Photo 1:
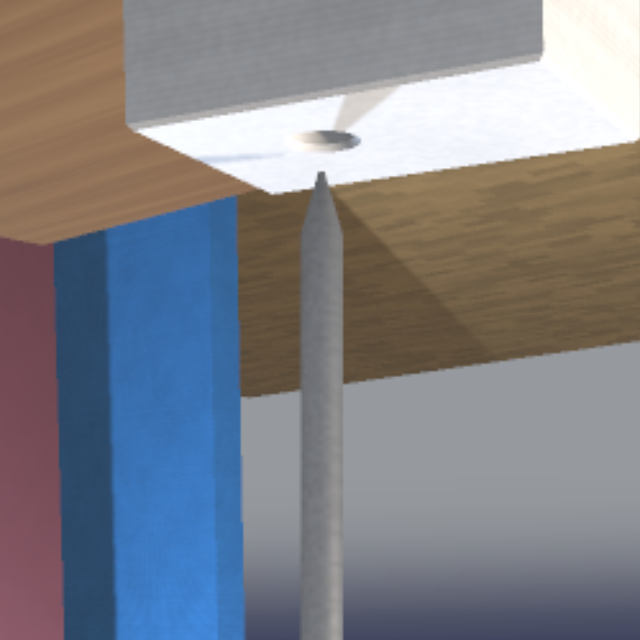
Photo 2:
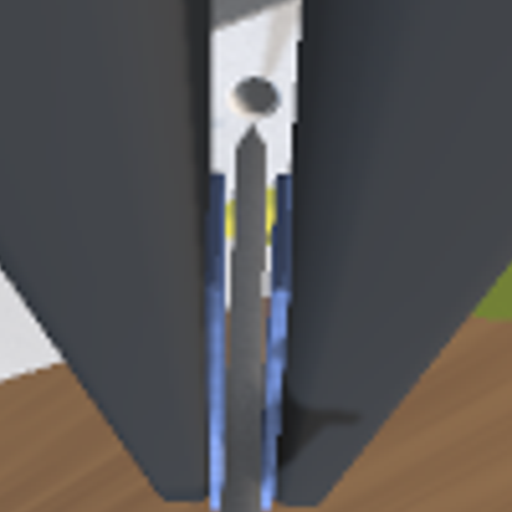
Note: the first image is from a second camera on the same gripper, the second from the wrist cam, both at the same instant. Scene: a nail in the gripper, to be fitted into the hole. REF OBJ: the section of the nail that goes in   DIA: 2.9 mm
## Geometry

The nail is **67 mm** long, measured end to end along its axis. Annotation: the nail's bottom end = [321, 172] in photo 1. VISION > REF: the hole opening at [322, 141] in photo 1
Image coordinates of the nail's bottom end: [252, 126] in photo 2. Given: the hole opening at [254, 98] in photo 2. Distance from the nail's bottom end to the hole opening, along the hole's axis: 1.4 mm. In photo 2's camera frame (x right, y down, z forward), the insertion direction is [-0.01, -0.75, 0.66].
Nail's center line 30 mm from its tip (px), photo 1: [321, 608]
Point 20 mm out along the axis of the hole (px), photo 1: [327, 442]
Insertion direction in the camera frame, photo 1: [-0.02, -1.00, -0.09]
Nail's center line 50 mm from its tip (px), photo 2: [241, 490]
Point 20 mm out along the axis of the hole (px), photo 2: [253, 234]
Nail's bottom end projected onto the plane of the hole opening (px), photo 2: [252, 117]
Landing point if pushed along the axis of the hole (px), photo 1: [321, 151]
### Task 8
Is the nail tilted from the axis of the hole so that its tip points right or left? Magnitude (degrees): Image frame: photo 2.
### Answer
Right, 0.8°
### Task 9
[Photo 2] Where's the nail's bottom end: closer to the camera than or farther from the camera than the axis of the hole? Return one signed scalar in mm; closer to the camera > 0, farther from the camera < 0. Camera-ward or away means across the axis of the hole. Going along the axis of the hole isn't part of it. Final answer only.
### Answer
-2.3
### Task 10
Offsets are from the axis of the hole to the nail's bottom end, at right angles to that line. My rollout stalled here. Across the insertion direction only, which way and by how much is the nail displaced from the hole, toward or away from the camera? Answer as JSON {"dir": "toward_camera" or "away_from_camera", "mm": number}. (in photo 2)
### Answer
{"dir": "away_from_camera", "mm": 2.3}
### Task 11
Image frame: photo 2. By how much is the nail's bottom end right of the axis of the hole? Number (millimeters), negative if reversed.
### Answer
-0.1
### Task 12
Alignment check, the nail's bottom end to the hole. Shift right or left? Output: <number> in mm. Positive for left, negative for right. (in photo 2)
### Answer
-0.1
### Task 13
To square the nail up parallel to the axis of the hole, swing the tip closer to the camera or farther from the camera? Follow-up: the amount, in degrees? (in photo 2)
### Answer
Closer, 5.4°
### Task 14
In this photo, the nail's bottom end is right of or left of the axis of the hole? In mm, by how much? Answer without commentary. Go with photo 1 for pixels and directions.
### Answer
Left, 0.1 mm
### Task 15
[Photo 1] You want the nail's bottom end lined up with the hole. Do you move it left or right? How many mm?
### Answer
Right, 0.1 mm
